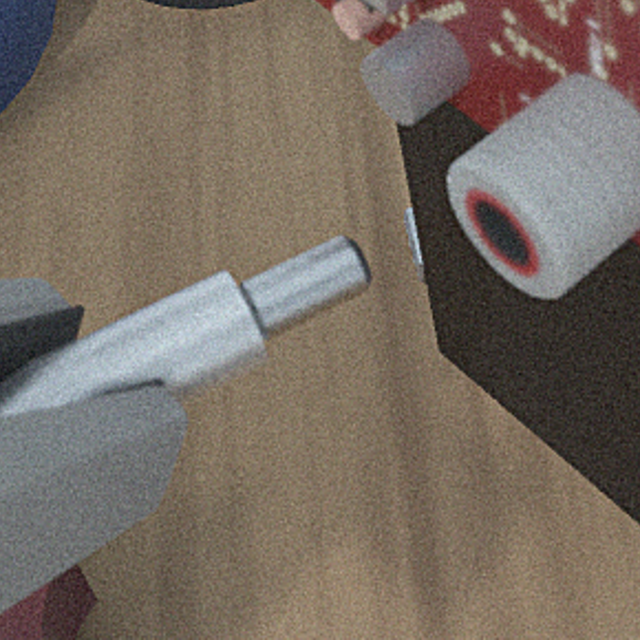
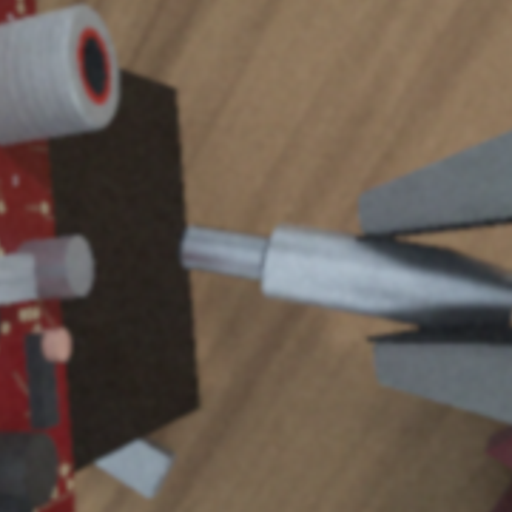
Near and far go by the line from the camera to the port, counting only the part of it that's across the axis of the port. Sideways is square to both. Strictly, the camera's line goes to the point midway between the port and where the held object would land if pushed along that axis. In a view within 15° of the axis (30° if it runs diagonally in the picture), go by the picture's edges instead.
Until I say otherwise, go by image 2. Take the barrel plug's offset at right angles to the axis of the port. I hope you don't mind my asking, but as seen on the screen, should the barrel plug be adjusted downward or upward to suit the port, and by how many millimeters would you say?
Upward, 21 mm
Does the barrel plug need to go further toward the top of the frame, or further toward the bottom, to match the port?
Further toward the top
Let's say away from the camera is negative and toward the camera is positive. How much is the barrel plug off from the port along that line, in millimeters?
-17 mm
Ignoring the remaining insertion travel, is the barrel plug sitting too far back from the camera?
Yes.
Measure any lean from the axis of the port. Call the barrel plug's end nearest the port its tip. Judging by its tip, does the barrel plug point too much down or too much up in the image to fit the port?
up
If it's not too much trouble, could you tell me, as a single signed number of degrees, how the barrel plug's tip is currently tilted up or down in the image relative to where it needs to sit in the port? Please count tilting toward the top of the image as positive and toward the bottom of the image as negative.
+14°
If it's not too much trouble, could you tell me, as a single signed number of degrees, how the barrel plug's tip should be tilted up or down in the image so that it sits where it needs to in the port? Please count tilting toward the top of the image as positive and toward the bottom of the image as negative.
-14°
